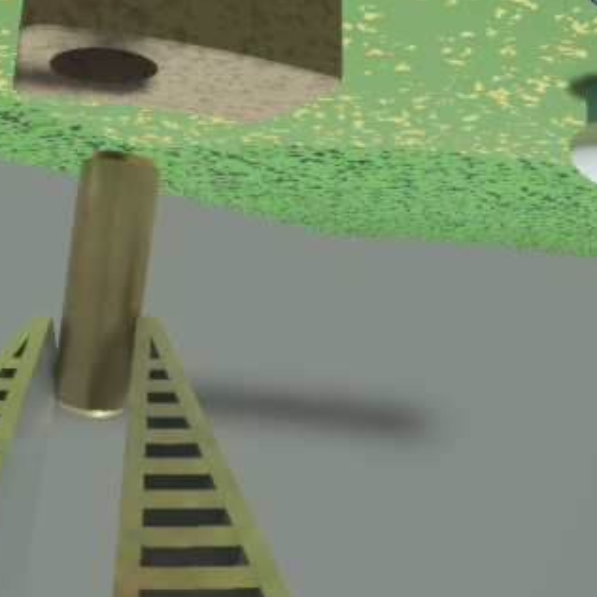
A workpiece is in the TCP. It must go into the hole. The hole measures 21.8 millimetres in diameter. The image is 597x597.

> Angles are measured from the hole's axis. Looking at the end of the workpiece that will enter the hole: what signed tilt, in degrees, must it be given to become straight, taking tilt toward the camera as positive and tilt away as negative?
-3°

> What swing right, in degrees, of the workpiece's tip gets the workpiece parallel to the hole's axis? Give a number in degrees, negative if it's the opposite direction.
-4

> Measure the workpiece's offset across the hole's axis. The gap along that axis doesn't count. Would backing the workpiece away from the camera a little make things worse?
Yes

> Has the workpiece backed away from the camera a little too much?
Yes
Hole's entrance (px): [103, 66]
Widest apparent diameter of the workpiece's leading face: 62 px
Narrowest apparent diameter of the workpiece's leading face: 8 px
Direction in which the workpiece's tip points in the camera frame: [0.14, -0.97, -0.17]
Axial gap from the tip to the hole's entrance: 16.1 mm
